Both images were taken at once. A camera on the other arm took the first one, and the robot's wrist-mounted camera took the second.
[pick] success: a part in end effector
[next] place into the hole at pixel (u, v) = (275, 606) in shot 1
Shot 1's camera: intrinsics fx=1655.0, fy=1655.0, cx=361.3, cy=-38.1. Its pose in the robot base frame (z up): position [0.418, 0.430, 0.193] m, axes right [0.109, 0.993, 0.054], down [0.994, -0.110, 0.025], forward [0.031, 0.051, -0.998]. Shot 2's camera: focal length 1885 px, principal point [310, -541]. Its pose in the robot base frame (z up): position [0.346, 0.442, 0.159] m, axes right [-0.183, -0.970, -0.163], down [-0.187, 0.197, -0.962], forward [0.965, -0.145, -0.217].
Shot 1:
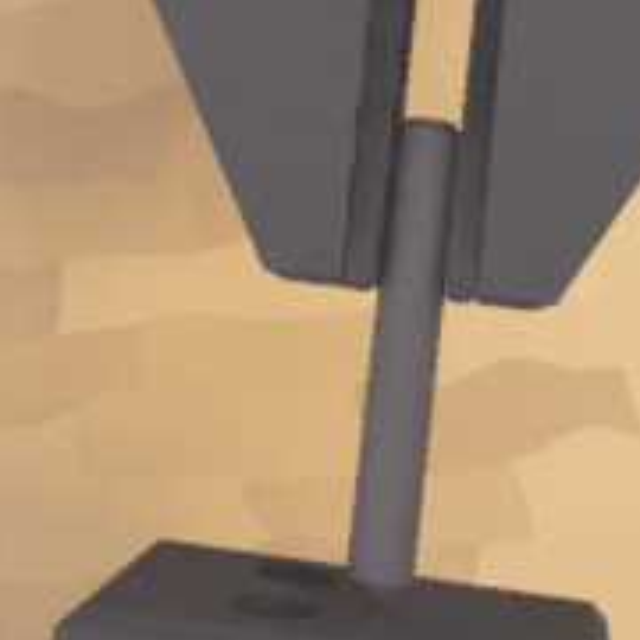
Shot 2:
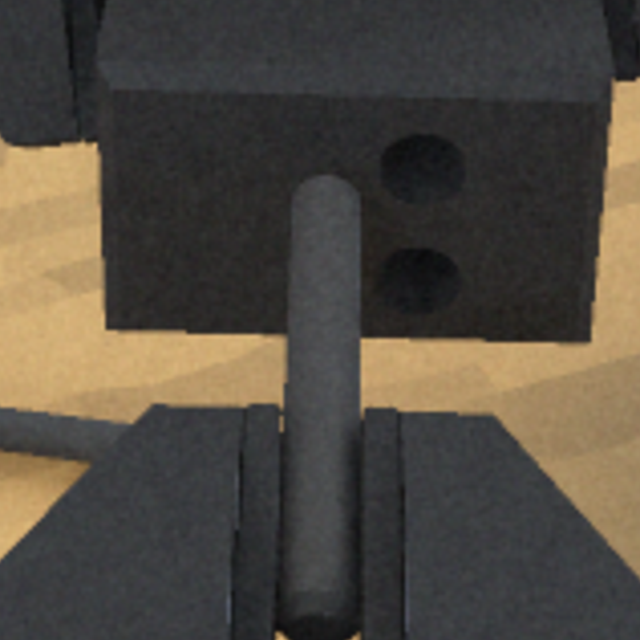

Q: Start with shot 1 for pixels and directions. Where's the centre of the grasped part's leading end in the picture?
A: [378, 589]
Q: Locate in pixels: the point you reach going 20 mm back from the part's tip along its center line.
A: [411, 292]
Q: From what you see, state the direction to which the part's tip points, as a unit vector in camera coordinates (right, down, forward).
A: [-0.12, 0.98, -0.14]
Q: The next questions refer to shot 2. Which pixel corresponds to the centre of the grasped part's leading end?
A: [326, 193]
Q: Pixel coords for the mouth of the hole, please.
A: [422, 170]
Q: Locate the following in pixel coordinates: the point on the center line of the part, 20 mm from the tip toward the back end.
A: [321, 441]
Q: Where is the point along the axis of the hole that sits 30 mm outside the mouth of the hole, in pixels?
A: [440, 561]
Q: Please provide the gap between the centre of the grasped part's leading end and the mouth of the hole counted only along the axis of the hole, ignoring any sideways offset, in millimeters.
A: 2.0
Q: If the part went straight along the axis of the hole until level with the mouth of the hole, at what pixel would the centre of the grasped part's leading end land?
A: [326, 173]
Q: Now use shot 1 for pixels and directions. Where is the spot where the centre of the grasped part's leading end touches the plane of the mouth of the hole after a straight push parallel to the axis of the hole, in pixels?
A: [374, 619]
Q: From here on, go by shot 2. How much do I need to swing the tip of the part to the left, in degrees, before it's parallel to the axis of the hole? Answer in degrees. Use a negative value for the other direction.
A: 0
